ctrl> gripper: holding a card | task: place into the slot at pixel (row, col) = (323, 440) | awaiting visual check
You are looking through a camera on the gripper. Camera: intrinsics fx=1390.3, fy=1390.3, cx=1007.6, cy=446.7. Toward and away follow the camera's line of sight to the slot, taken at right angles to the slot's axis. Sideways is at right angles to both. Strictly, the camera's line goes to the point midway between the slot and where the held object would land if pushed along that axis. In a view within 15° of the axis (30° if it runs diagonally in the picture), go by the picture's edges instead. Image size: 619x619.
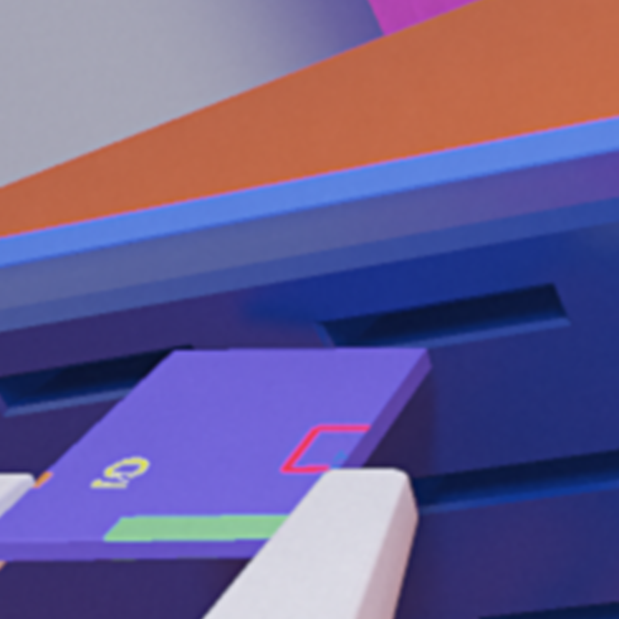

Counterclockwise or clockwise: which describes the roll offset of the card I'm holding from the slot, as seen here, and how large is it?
Clockwise, 13°.

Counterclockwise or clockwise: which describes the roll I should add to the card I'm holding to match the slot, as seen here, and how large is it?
Counterclockwise, 13°.

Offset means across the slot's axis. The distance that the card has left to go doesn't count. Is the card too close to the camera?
No.

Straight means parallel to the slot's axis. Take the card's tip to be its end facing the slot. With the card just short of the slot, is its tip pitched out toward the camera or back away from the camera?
Back away from the camera
